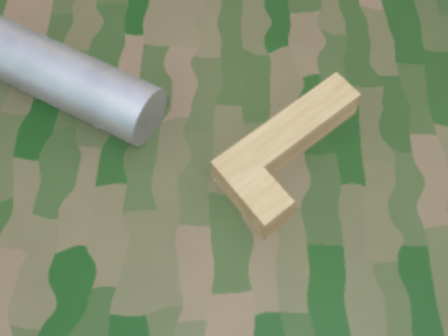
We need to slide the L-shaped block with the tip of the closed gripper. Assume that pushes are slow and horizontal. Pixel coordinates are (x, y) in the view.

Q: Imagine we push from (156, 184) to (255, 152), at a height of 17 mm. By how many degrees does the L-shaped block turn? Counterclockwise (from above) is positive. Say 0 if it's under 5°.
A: 0
